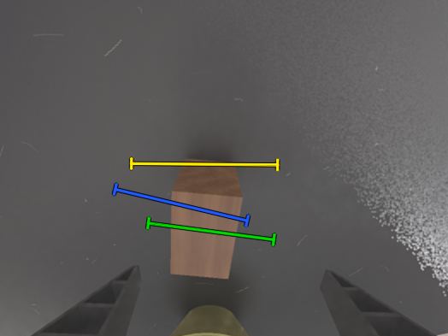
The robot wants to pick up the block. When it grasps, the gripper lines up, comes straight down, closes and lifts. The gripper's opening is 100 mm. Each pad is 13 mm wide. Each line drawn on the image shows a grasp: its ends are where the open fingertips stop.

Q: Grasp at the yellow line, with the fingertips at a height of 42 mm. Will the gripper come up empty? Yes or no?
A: Yes
